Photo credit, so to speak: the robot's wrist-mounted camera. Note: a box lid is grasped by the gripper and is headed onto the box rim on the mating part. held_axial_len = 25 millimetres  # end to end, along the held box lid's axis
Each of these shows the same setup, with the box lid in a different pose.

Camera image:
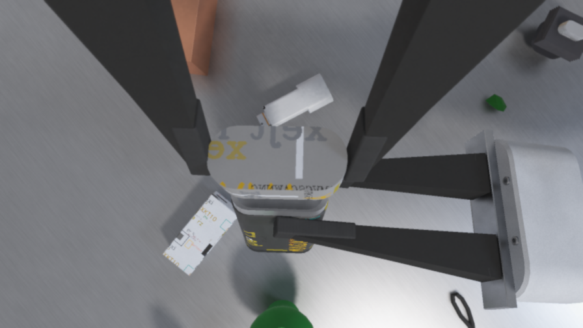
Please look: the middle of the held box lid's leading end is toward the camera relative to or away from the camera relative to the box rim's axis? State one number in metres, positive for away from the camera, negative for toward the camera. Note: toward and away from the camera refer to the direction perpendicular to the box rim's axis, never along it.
0.000
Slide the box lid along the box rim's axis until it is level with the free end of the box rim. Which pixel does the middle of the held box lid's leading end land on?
(280, 192)
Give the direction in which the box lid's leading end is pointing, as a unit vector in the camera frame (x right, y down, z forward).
[0.04, 0.22, 0.97]

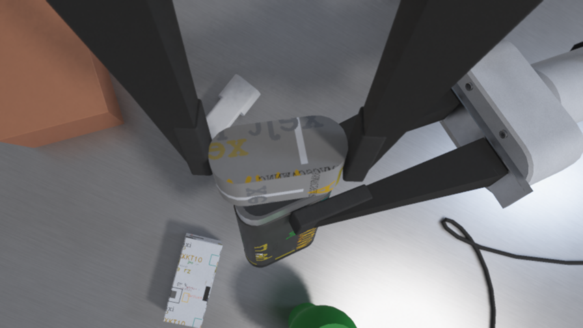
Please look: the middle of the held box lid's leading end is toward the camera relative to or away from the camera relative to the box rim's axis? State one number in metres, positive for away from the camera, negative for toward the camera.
-0.001
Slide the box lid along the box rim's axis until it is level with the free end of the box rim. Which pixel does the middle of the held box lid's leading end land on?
(278, 186)
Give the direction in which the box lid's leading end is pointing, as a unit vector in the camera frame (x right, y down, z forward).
[-0.02, 0.43, 0.90]

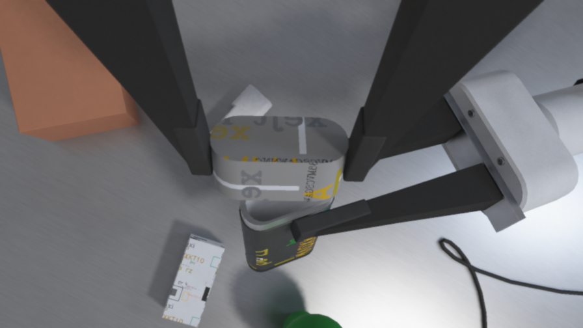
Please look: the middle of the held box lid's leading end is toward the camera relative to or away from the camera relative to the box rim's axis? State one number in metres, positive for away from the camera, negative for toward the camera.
-0.004
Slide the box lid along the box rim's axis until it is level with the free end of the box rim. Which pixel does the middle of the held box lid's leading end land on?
(275, 200)
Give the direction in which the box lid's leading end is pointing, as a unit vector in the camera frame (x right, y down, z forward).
[-0.06, 0.66, 0.75]

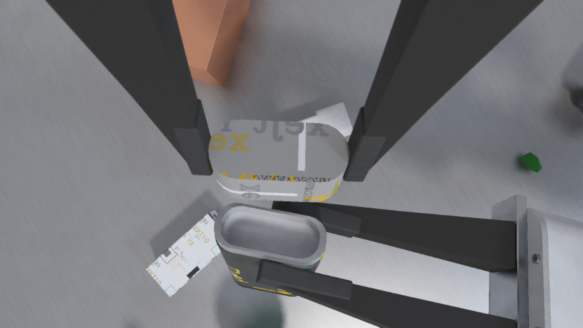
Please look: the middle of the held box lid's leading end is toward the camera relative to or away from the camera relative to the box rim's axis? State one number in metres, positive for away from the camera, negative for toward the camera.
0.024
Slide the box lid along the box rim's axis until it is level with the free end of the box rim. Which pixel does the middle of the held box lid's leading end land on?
(277, 180)
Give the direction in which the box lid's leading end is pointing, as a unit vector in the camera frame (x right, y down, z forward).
[-0.04, 0.39, 0.92]

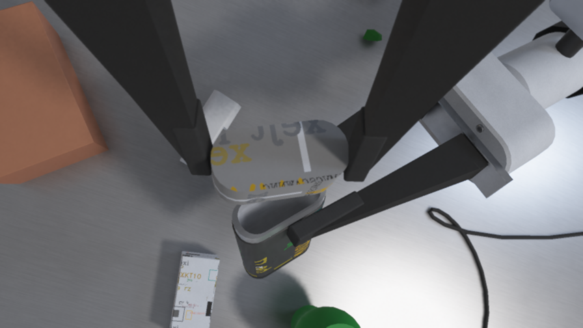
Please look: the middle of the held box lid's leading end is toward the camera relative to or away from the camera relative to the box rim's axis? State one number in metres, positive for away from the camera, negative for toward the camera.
0.005
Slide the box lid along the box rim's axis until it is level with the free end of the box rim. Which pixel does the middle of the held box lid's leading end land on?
(274, 191)
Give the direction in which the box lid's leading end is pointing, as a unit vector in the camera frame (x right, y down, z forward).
[-0.14, 0.29, 0.95]

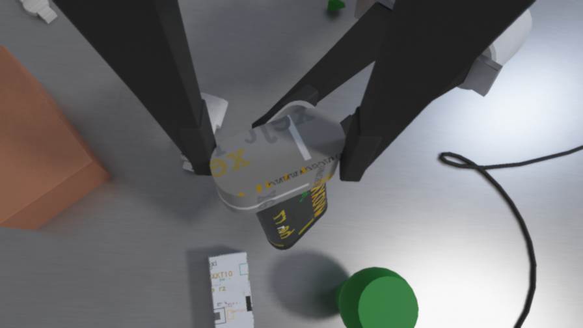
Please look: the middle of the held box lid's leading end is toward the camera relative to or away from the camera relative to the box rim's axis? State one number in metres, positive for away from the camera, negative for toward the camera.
-0.024
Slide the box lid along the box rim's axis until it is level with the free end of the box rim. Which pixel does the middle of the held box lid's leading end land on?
(280, 183)
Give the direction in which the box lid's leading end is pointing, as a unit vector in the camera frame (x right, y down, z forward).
[-0.04, 0.39, 0.92]

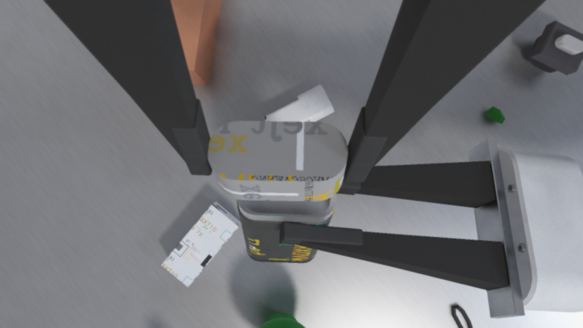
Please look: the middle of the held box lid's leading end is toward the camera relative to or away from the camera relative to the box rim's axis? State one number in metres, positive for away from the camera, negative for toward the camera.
0.000
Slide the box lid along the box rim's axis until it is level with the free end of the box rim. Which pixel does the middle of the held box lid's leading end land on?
(279, 196)
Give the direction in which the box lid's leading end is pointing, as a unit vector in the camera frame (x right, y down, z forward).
[0.03, 0.39, 0.92]

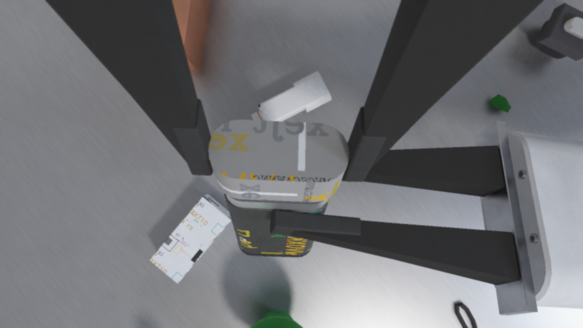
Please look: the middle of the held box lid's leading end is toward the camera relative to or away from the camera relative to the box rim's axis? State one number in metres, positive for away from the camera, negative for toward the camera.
0.000
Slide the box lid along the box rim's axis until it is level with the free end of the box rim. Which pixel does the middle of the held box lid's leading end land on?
(277, 181)
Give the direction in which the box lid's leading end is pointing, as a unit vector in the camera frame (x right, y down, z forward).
[-0.04, 0.39, 0.92]
